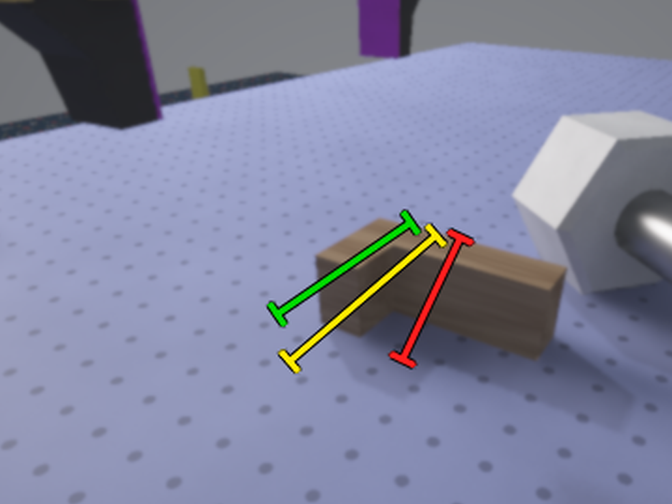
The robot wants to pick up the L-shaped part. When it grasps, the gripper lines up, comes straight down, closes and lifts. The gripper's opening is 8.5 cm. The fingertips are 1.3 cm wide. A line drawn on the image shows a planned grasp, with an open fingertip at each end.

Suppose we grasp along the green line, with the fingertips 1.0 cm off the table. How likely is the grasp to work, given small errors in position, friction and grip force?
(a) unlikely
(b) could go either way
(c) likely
a
